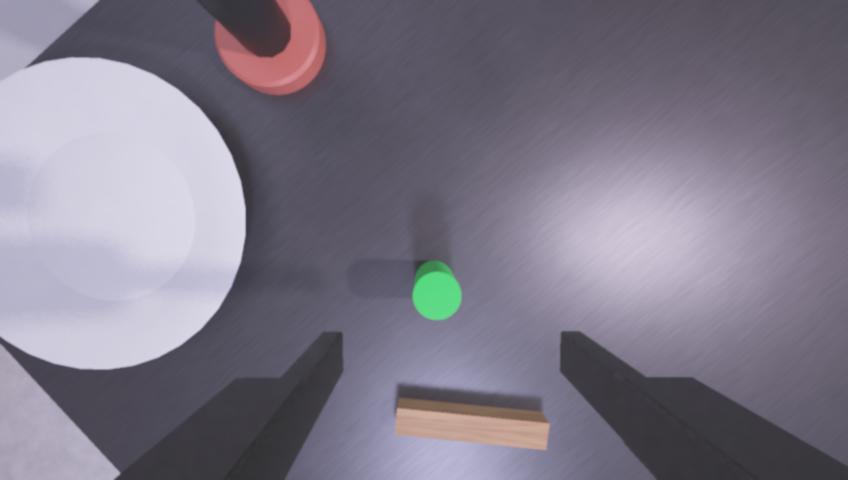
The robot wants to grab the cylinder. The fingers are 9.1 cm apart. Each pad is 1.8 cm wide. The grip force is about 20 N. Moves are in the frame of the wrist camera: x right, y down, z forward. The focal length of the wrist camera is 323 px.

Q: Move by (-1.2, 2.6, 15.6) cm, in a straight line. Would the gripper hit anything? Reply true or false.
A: false

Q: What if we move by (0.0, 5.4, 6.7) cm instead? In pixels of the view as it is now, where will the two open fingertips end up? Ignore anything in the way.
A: (369, 401) and (515, 401)

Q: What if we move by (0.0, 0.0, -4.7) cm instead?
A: (301, 411) and (630, 410)

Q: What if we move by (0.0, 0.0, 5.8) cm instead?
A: (367, 318) and (519, 318)

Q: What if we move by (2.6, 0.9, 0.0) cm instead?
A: (405, 372) and (622, 372)

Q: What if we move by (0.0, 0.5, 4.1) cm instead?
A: (361, 334) and (528, 334)

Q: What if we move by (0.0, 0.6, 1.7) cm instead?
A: (353, 353) and (545, 353)

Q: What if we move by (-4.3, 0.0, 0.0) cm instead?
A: (240, 352) and (456, 352)
